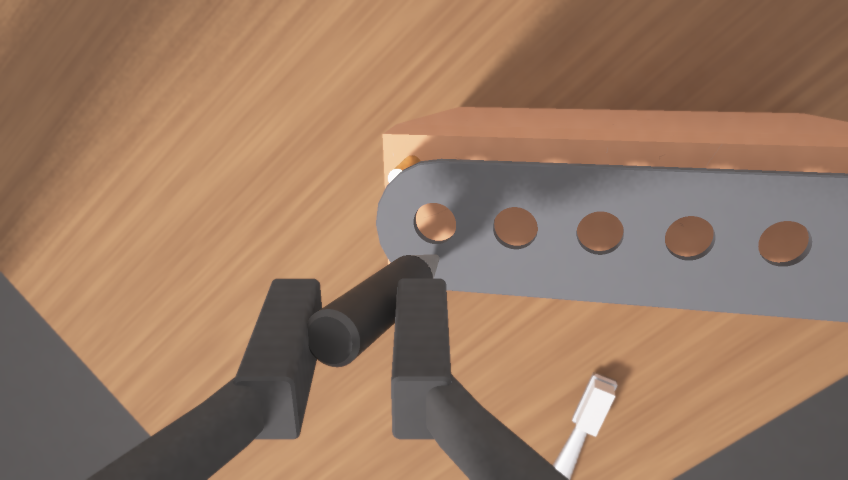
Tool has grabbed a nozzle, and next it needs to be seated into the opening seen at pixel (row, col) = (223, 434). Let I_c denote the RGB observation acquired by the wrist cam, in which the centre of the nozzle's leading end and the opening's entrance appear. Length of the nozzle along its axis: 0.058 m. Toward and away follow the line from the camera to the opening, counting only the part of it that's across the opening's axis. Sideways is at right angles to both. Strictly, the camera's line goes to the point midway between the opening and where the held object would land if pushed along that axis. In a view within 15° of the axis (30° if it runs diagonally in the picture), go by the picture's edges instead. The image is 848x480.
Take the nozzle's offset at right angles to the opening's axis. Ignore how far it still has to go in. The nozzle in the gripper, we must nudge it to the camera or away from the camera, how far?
To the camera, 8 mm.

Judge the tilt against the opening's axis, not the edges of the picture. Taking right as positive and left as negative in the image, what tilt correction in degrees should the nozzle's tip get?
-9°

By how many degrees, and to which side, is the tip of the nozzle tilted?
9° to the right

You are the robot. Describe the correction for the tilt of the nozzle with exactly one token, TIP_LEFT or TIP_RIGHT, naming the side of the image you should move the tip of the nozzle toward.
TIP_LEFT

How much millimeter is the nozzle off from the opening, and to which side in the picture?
5 mm to the right

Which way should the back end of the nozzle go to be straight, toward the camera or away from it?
Away from the camera, by 4°.
